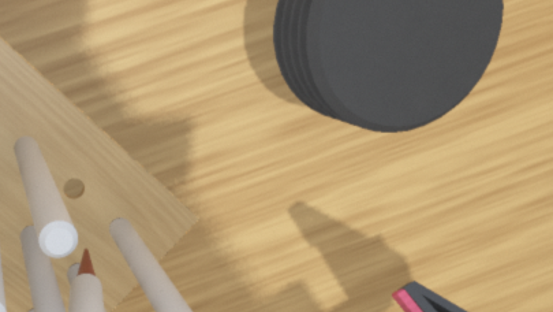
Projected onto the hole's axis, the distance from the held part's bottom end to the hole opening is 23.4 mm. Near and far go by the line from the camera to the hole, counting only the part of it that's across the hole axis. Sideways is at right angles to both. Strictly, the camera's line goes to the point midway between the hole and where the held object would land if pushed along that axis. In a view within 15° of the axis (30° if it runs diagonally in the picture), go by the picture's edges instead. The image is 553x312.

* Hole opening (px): (74, 188)
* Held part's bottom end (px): (86, 250)
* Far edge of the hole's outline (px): (78, 197)
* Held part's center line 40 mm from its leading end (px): (86, 301)
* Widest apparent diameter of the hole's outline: 22 px
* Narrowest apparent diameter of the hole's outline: 20 px
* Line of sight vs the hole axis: 18 degrees
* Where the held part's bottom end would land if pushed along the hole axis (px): (73, 220)
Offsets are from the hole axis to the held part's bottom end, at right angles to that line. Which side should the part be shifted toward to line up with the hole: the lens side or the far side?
the lens side
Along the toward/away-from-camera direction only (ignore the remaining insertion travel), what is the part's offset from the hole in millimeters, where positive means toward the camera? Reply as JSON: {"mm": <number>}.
{"mm": -8.9}
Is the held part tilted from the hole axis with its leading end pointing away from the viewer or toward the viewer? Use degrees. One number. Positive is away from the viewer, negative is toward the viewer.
10
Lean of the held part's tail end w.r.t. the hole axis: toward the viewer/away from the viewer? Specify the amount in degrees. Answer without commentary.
Toward, 10 degrees
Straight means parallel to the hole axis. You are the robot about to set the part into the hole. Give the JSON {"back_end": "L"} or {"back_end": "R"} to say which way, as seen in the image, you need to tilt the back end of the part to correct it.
{"back_end": "R"}
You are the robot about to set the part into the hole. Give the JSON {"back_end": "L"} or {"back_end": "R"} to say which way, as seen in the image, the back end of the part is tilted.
{"back_end": "L"}
